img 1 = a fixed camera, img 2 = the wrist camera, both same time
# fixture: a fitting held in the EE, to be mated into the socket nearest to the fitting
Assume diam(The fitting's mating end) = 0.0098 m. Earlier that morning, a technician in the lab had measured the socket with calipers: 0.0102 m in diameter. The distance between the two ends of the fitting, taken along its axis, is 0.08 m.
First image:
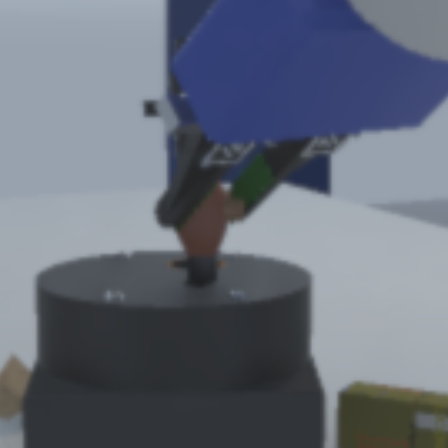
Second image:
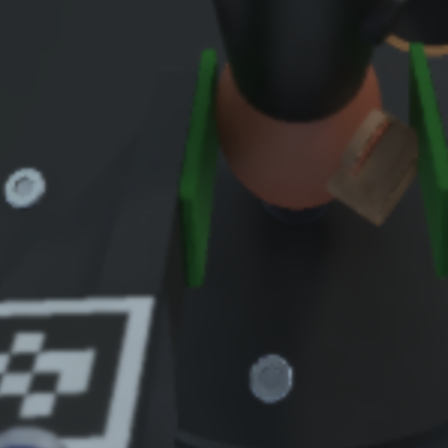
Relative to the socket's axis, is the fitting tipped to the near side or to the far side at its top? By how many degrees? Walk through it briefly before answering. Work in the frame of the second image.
Tip at [297, 187]
30 mm back along its center line: [298, 85]
If it were straight, that would be at [290, 109]
The difference has a component of 23.1 px to the far side
At about 9.09 px/mm, that's 23.1 / 9.09 = 2.5 mm
Its top leans asin(2.5 / 30) = 5° that way, so its tip points to the near side
Final answer: Far side, 5 degrees

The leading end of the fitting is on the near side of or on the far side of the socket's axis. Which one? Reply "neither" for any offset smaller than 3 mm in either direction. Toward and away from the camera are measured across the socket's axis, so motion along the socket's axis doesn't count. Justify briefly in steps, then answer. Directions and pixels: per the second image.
The second image: tip at [297, 187], socket at [293, 173]
The first image: tip at [202, 281], socket at [197, 283]
Let g be the gap along the axis, d the offset away from the second image's camera, and s the offset to the right in the second image
s ≈ 0.4 mm
In the second image it looks -1.8 mm out along the axis: 0.28 g + 0.96 d = -1.8
In the first image it looks 0.8 mm out along the axis: 0.98 g + 0.16 d + 0.14 s = 0.8
Solving: g = 1.1 mm, d = -2.2 mm
Final answer: neither

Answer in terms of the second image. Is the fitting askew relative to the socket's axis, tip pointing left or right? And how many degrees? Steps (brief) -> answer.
Tip at [297, 187]
30 mm back along its center line: [298, 85]
If it were straight, that would be at [290, 109]
The difference has a component of 10.0 px right
At about 9.5 px/mm, that's 10.0 / 9.5 = 1.1 mm
Its top leans asin(1.1 / 30) = 2° that way, so its tip points left
Final answer: Left, 2 degrees
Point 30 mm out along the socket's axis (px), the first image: [197, 194]
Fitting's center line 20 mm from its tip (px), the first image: [200, 221]
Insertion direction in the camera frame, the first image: [-0.02, 0.98, 0.18]
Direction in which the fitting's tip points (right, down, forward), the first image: [0.02, 1.00, 0.10]
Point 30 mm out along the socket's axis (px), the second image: [286, 93]
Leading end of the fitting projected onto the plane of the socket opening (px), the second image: [297, 190]
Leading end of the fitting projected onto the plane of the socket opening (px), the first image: [202, 284]

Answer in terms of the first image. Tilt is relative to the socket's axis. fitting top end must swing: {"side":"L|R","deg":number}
{"side":"R","deg":2}

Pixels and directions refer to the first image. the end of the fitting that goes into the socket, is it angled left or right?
right
